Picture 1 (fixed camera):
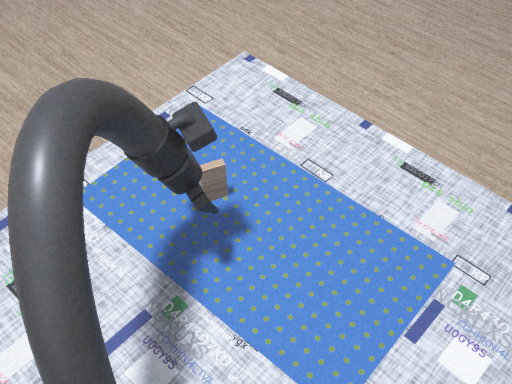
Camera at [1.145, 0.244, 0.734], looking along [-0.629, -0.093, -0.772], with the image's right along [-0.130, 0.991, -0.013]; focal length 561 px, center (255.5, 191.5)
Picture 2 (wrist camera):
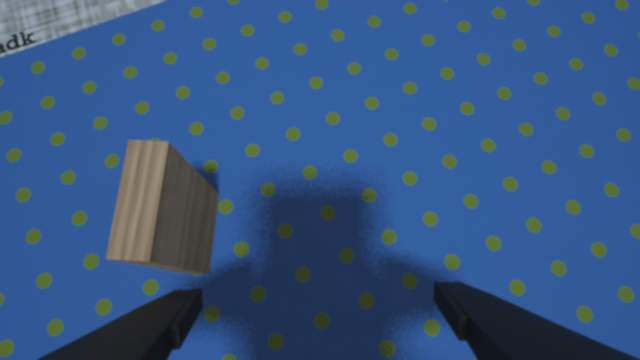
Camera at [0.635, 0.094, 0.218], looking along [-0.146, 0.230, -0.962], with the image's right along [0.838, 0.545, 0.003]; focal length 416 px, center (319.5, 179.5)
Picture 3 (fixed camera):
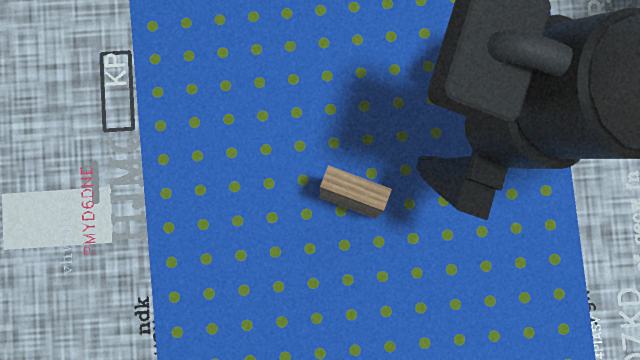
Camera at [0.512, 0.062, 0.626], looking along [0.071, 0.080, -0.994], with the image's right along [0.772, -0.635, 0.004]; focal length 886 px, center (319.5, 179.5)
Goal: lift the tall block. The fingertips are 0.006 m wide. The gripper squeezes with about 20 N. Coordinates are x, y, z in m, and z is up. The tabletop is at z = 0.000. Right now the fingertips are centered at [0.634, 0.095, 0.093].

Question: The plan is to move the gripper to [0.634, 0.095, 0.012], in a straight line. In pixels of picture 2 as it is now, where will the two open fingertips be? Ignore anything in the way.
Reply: [248, 297] and [388, 293]

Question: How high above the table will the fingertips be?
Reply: 0.012 m

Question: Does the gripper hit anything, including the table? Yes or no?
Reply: No
